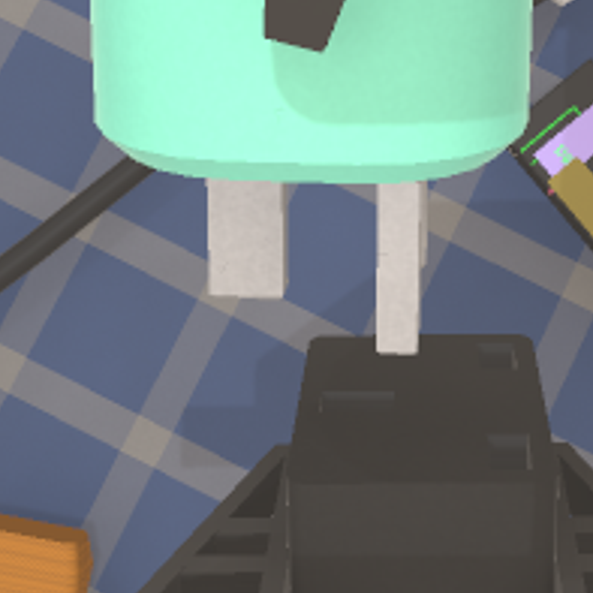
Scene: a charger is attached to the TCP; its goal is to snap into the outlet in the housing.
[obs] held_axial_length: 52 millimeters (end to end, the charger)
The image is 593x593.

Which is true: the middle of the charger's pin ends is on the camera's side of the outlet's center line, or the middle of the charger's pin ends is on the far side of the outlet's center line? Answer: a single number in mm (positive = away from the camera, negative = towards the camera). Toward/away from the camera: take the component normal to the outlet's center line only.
-5.1
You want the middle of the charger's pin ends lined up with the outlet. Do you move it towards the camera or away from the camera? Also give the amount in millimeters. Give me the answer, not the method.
away, 5.1 mm
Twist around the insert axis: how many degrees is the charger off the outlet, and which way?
2.4°, clockwise
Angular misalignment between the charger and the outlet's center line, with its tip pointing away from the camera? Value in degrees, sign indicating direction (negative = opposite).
-0.9
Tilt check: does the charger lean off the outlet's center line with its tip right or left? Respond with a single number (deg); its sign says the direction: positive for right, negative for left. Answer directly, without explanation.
-1.3
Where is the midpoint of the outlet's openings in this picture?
[421, 400]
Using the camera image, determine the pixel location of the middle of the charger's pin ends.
[317, 295]
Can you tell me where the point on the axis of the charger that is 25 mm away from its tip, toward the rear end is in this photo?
[316, 73]
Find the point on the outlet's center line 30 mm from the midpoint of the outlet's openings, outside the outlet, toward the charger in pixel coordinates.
[419, 156]
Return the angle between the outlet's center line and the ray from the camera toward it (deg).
60.8 deg
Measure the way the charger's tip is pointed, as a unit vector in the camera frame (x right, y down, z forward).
[-0.01, 0.97, 0.23]
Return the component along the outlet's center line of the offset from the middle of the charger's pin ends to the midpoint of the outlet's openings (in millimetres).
16.0 mm
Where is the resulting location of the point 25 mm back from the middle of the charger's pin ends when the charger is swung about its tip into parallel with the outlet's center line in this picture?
[311, 74]
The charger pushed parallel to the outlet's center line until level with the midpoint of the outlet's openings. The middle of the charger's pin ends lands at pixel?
[321, 426]
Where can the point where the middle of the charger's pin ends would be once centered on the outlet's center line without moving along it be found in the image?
[420, 273]
